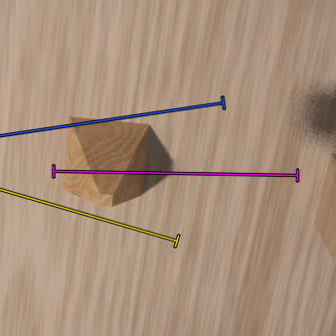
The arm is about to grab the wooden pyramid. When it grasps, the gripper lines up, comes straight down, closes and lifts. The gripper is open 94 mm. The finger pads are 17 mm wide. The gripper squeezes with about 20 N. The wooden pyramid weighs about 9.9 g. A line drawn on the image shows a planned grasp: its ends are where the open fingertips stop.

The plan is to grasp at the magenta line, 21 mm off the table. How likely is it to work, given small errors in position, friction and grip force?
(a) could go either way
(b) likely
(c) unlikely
b
